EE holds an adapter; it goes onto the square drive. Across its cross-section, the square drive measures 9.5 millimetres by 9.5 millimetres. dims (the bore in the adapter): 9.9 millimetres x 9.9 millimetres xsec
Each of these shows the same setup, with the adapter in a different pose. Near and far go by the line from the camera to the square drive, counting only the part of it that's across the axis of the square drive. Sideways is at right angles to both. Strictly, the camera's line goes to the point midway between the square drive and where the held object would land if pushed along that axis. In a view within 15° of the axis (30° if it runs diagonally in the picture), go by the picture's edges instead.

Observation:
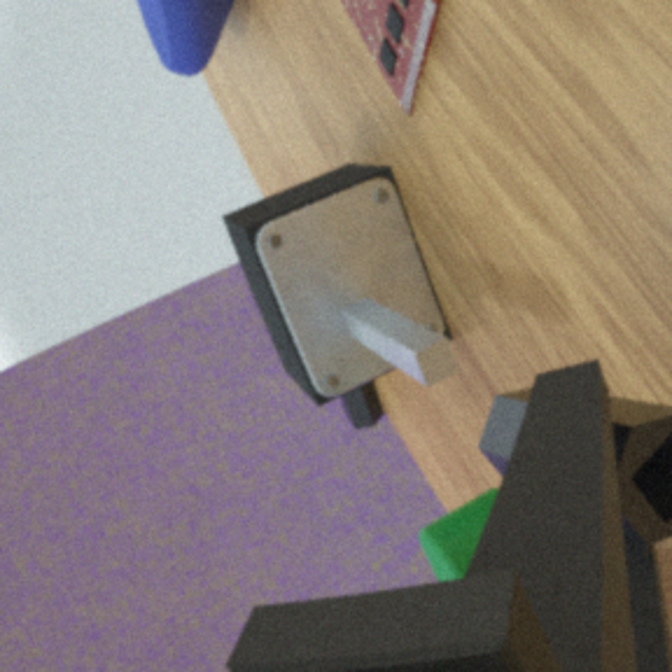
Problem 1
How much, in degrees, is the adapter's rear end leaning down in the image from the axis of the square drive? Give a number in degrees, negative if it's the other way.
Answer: -6

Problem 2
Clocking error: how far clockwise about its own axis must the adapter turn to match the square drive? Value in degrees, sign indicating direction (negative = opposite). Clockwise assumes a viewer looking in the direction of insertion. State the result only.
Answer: +13
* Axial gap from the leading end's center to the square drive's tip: 51.8 mm

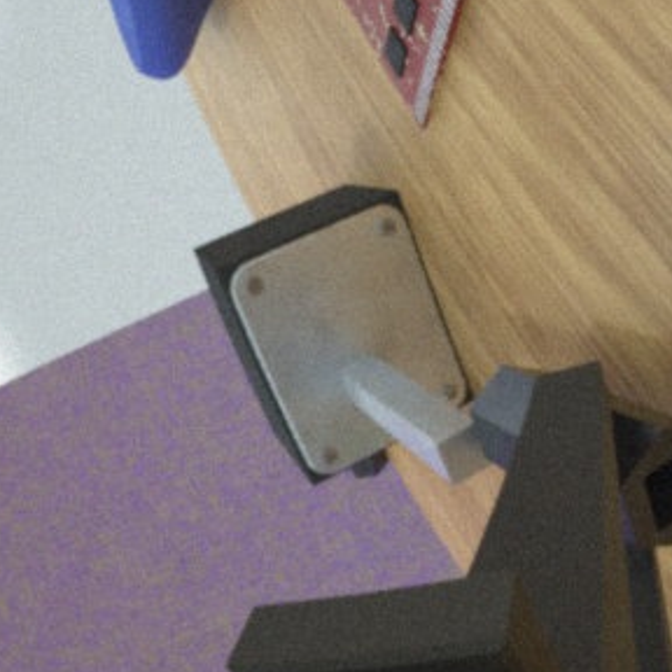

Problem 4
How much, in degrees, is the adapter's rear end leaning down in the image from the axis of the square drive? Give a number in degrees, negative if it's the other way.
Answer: -1

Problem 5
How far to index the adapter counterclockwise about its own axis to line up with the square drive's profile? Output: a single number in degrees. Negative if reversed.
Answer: +3
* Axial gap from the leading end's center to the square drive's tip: 2.4 mm

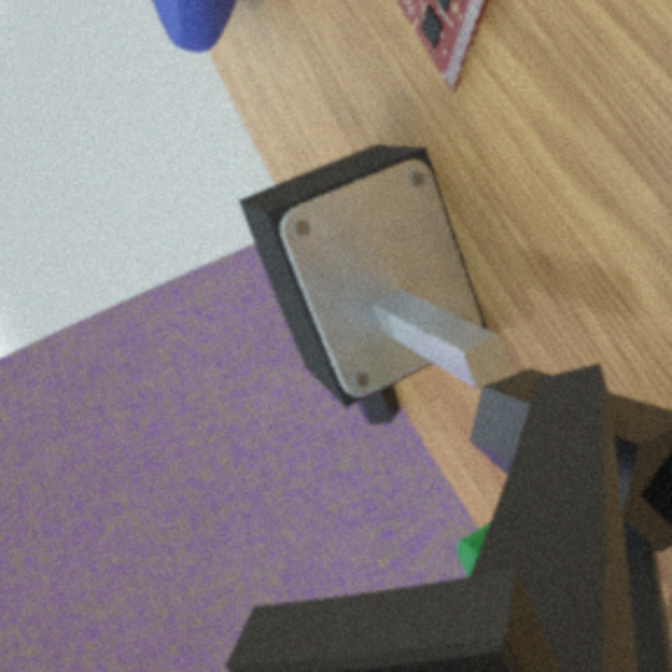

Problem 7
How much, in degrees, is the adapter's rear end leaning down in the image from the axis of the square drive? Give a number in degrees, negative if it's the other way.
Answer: -5

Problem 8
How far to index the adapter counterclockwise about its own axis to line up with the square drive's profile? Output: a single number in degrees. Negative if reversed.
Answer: -21
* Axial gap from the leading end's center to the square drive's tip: 29.6 mm

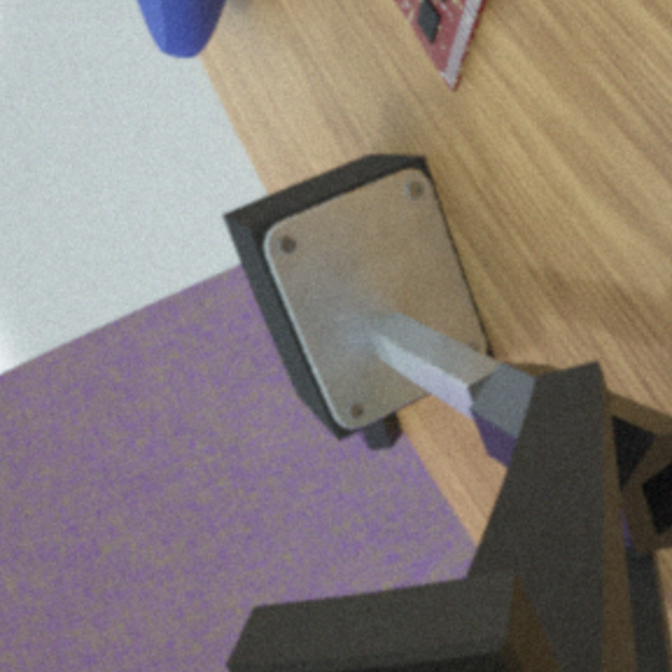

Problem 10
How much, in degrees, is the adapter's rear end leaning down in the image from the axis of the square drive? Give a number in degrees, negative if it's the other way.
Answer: 0

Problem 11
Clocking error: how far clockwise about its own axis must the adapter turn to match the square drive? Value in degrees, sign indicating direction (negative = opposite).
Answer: 0
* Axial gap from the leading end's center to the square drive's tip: 9.1 mm
